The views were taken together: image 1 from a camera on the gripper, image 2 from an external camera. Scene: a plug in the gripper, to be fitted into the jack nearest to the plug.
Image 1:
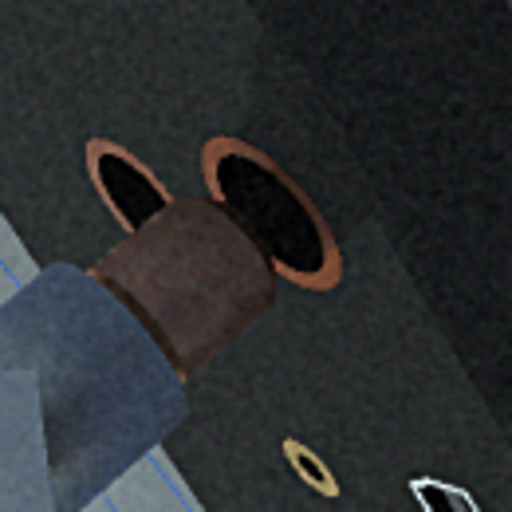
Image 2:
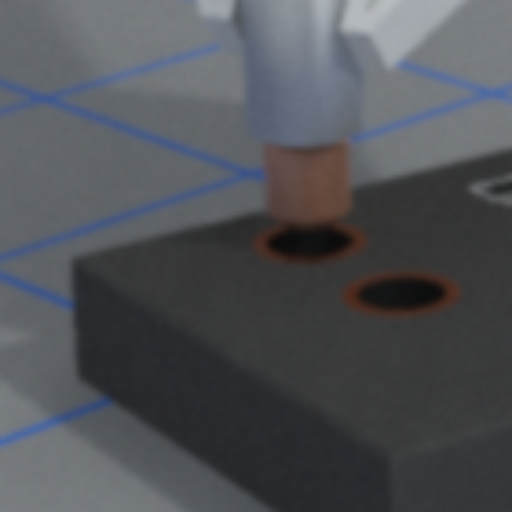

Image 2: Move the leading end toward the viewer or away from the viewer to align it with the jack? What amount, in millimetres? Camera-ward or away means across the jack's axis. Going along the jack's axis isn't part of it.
away, 0.1 mm
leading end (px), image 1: (238, 239)
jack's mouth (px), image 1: (269, 214)
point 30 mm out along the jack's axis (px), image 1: (2, 440)
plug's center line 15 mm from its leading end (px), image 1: (107, 350)
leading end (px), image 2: (309, 218)
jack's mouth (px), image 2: (310, 242)
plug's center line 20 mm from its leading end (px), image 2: (304, 86)
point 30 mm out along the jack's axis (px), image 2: (303, 42)
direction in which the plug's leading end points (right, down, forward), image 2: [0.00, 0.96, 0.30]
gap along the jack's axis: 3.6 mm
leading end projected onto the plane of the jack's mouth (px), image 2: (309, 242)
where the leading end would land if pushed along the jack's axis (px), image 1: (268, 213)
